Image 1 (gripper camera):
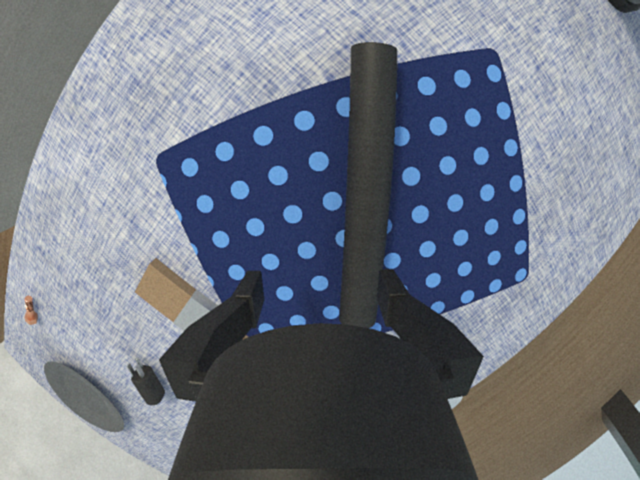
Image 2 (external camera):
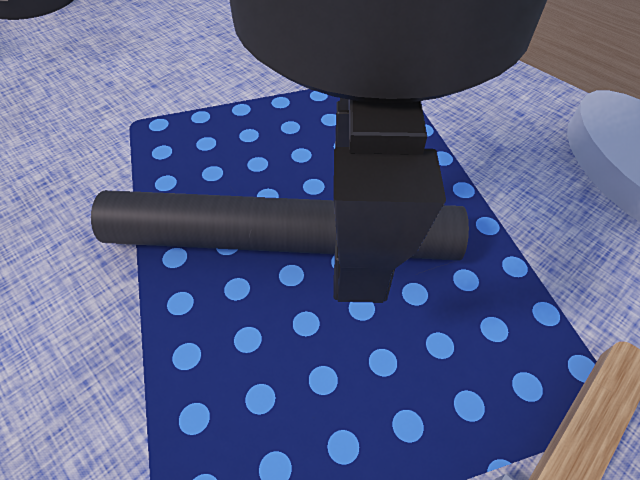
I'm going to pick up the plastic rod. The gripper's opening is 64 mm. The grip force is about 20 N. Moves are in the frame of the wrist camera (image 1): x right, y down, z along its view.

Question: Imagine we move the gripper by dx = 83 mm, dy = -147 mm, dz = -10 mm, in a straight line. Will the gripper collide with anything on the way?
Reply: Yes.

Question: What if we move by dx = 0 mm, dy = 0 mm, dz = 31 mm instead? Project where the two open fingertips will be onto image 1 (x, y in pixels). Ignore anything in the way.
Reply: (272, 278) and (368, 277)

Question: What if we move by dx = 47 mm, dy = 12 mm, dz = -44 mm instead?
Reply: (357, 330) and (491, 319)
